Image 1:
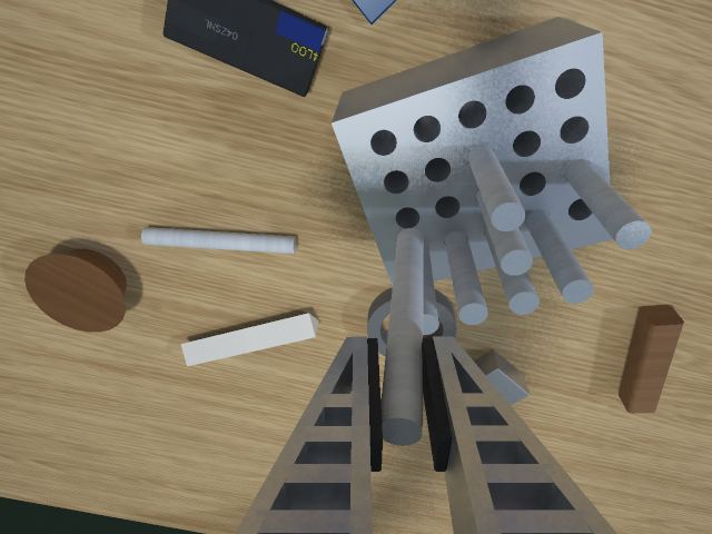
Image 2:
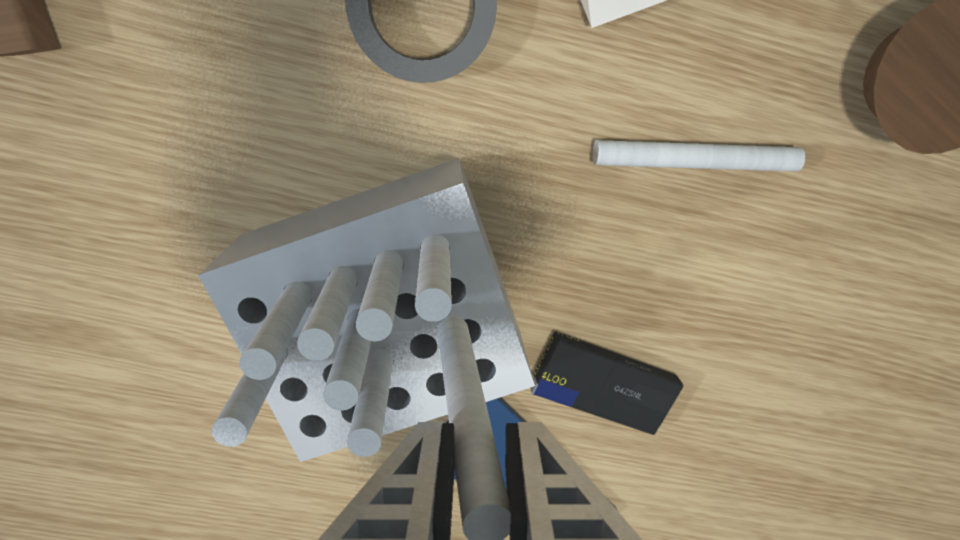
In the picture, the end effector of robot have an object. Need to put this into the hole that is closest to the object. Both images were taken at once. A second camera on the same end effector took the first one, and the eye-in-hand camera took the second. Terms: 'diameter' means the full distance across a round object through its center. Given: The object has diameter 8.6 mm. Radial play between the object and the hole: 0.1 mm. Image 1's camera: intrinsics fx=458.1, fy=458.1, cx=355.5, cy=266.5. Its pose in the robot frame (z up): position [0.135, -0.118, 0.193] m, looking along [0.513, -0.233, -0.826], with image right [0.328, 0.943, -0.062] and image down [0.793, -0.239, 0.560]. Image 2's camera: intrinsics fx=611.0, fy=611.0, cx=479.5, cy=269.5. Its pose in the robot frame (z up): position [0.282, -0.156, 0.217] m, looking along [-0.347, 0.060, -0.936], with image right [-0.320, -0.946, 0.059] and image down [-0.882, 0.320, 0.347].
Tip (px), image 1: (410, 239)
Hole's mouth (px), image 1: (407, 218)
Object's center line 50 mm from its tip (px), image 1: (404, 346)
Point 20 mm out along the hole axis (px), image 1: (409, 246)
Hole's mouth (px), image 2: (451, 291)
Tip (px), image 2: (452, 330)
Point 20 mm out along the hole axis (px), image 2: (452, 318)
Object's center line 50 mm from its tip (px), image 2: (472, 438)
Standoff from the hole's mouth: 0.0210 m
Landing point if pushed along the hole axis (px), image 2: (451, 300)
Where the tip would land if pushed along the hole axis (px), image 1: (408, 210)
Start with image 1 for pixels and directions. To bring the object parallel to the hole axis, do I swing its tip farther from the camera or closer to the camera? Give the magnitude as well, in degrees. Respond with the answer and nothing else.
0 deg
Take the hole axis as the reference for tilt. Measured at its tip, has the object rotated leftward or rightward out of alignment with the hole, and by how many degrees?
Rightward, 4°
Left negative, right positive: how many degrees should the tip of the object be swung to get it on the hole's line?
-4°
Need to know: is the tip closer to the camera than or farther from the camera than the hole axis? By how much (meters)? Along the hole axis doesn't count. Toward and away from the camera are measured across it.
Closer, 0.0032 m
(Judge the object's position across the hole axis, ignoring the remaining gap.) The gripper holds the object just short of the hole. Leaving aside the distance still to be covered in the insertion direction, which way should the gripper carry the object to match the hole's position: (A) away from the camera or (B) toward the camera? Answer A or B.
A
